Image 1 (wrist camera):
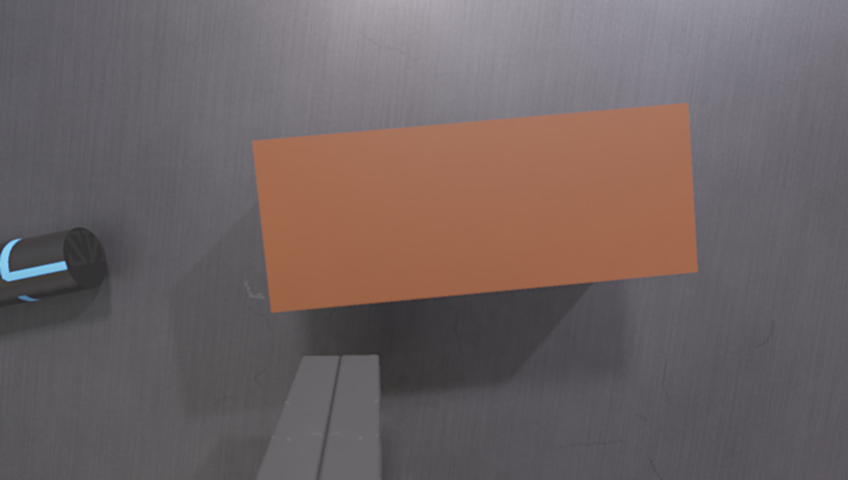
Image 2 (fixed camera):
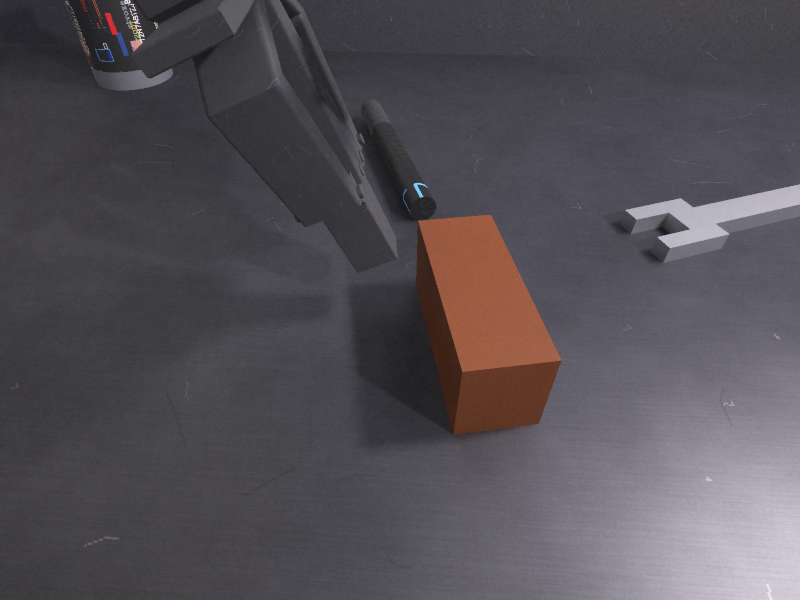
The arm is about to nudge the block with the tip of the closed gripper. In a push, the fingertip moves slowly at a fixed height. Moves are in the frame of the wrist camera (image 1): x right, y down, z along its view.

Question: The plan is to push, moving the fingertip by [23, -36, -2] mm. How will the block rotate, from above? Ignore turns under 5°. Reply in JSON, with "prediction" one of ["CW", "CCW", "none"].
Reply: {"prediction": "CW"}

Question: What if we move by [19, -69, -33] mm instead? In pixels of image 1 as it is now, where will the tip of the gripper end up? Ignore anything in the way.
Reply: [436, 1]

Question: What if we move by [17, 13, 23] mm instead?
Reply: [419, 413]

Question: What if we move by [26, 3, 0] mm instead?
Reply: [462, 402]

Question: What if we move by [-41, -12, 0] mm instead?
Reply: [156, 336]
